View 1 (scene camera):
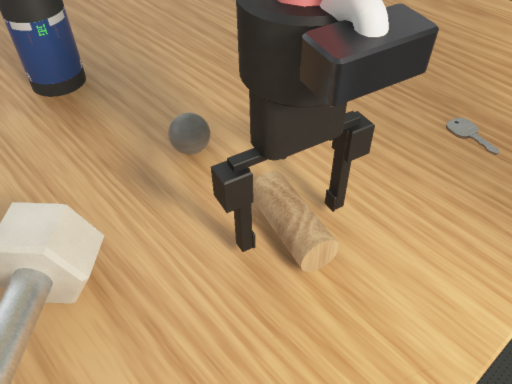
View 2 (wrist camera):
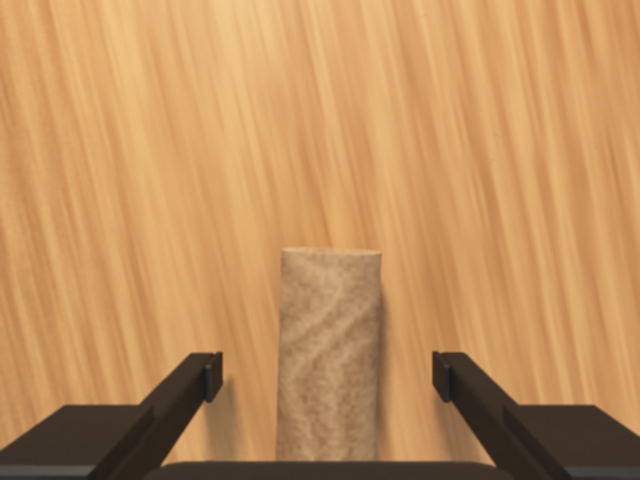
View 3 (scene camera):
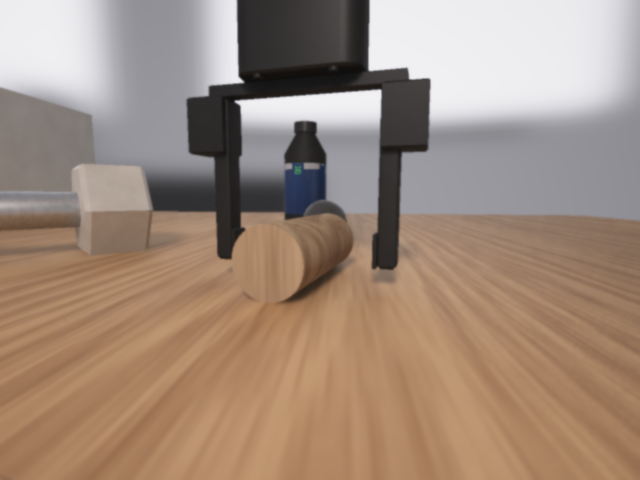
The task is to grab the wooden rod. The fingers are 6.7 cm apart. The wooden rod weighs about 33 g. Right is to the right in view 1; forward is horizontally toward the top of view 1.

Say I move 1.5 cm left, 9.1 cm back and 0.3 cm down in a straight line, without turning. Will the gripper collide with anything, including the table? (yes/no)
yes
